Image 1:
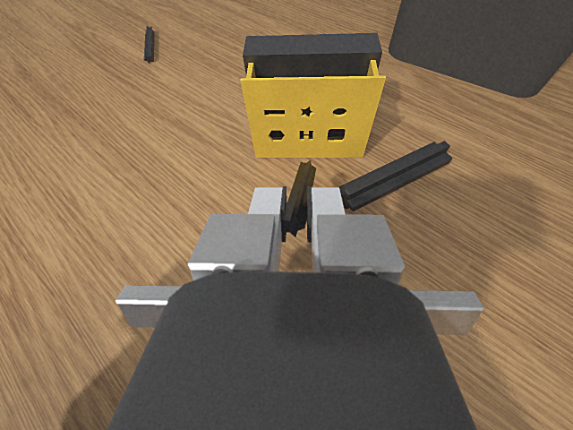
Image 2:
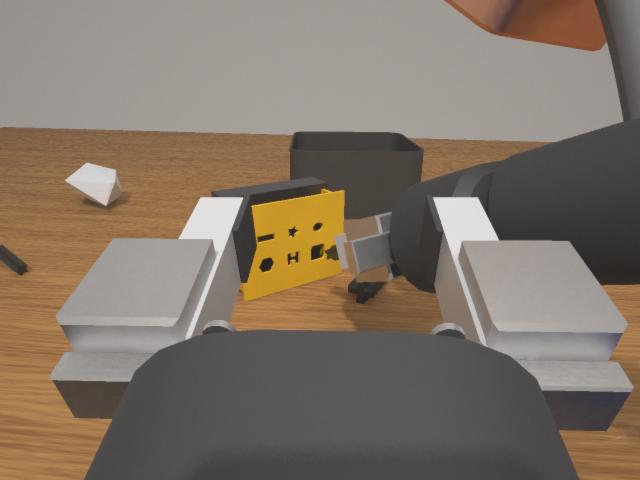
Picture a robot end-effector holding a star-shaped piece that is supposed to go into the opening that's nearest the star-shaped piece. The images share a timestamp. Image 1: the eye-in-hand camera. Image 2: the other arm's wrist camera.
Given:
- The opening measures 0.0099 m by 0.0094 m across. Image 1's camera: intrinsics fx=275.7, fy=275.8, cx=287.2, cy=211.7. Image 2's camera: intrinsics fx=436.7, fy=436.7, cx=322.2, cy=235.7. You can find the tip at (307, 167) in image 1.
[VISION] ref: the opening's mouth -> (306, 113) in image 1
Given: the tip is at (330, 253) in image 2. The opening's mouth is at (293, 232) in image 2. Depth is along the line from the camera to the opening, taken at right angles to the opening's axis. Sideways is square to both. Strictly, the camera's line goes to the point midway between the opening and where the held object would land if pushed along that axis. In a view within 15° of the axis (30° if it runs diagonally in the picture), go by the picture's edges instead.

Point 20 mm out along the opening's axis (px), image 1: (307, 135)
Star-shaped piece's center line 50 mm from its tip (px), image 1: (295, 212)
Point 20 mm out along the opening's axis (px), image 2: (309, 241)
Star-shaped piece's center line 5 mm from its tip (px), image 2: (334, 252)
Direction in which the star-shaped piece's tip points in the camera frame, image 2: [-0.41, 0.16, 0.90]
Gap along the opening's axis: 45 mm
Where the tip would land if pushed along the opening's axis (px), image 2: (293, 232)
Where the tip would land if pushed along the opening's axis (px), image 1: (306, 113)

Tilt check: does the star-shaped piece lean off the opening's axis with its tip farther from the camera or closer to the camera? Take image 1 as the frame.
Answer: Farther

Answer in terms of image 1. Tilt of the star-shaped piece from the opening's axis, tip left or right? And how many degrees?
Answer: Right, 6 deg

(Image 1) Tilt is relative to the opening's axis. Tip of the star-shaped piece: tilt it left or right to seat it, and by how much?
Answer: Left by 6°

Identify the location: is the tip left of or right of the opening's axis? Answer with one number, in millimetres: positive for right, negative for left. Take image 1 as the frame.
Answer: 0

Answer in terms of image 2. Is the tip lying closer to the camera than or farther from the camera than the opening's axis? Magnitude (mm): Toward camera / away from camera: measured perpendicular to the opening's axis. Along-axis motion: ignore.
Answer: 0 mm
